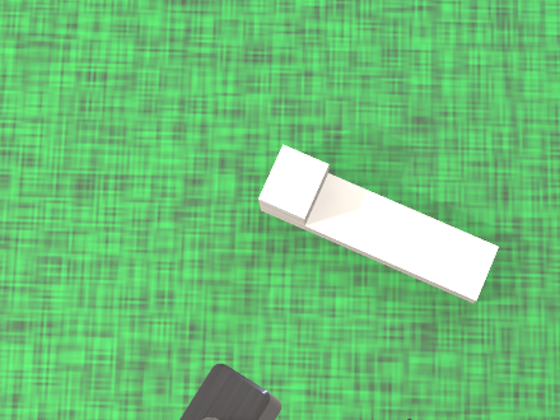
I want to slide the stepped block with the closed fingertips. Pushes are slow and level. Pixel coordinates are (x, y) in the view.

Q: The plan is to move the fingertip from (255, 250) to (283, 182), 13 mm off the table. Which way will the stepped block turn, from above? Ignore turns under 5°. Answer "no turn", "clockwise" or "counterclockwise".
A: clockwise

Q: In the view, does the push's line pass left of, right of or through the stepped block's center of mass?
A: Left of it

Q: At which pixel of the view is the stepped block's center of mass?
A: (356, 217)

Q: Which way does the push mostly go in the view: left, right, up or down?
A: up
